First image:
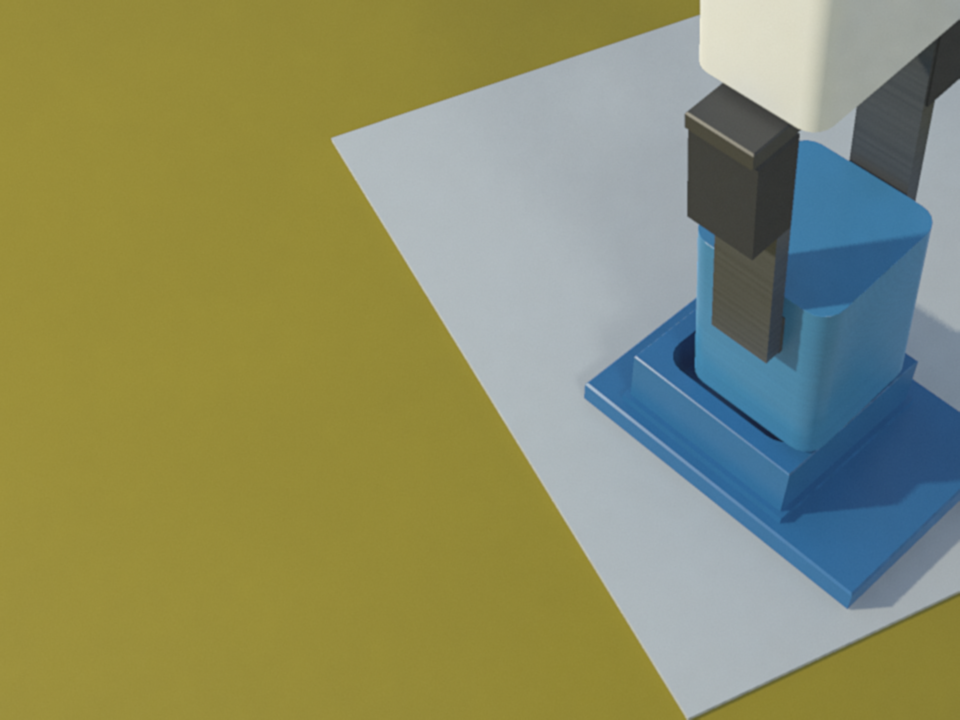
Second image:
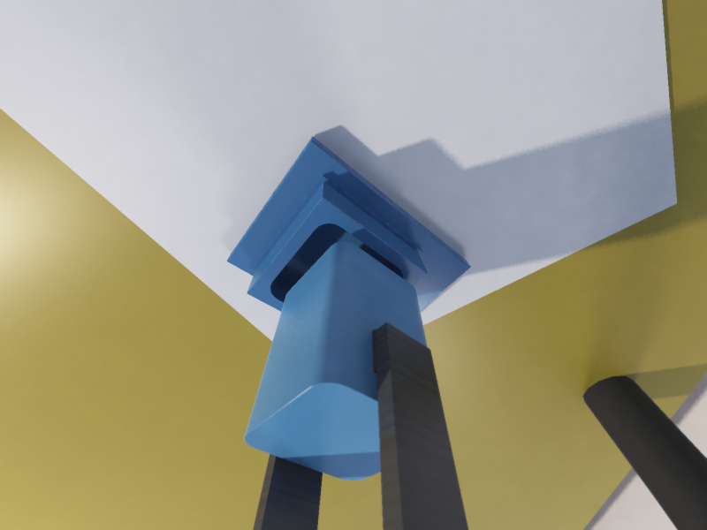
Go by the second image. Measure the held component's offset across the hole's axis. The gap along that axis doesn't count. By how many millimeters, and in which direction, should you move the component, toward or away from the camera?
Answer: 5.4 mm toward the camera
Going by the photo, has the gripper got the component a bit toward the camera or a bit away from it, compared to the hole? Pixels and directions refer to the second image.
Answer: A bit away from the camera, 5.4 mm.
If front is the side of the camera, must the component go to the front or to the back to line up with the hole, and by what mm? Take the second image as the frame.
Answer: To the front, 5.4 mm.
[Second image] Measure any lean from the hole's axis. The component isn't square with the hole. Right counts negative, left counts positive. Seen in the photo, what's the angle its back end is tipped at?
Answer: 5°
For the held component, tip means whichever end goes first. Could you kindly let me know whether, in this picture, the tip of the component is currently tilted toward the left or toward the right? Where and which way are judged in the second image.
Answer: The tip is tilted toward the right.
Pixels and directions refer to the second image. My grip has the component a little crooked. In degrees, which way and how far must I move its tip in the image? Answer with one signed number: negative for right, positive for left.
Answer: 5°
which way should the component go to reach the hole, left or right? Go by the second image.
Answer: left
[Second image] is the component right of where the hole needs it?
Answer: yes
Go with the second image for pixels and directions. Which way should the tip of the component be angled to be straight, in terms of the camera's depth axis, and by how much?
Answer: Away from the camera, 4°
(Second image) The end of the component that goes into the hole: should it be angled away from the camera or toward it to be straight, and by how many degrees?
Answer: Away from the camera, 4°
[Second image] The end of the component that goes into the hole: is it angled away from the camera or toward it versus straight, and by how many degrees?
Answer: Toward the camera, 4°
